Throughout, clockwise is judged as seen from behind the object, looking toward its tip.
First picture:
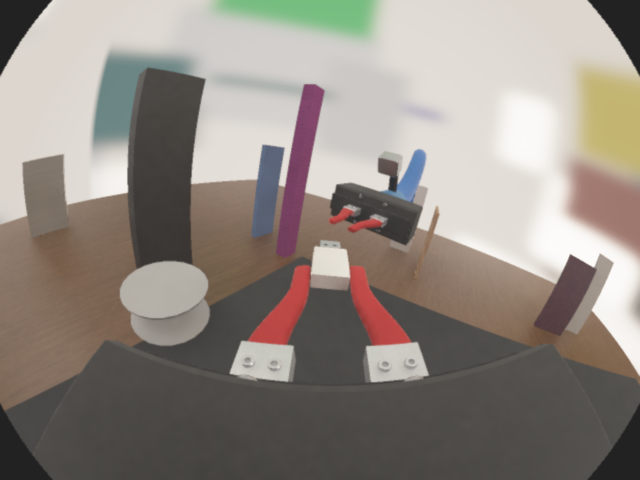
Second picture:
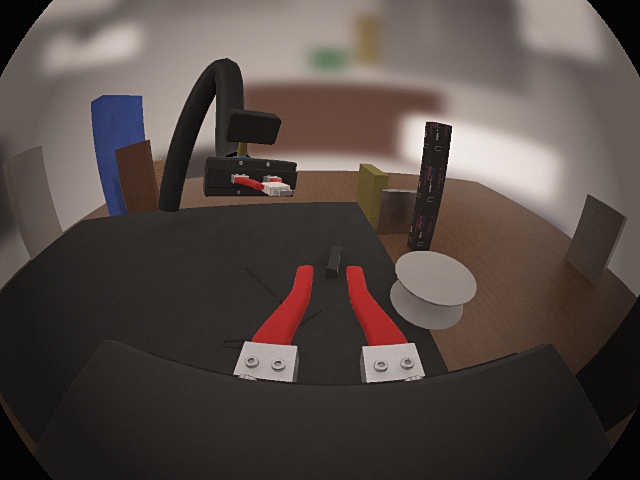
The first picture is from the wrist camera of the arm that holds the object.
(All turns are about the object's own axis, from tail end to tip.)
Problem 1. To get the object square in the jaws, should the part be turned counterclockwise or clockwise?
Counterclockwise
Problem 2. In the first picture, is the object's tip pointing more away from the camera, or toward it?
Away
